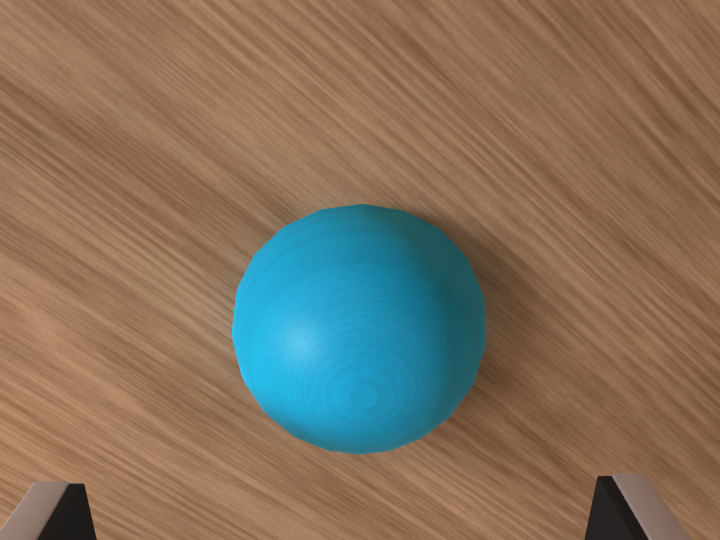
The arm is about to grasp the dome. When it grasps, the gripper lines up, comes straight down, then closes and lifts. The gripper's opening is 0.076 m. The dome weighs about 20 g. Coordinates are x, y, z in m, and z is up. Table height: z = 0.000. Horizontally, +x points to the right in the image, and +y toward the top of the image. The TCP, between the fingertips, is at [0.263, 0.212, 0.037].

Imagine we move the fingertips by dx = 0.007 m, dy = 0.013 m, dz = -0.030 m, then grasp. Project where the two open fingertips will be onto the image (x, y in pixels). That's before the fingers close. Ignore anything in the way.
[177, 343] and [573, 340]

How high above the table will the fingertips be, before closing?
0.007 m

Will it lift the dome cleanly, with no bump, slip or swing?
Yes

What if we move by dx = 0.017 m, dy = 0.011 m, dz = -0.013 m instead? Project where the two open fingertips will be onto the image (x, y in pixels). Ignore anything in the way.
[214, 403] and [669, 399]
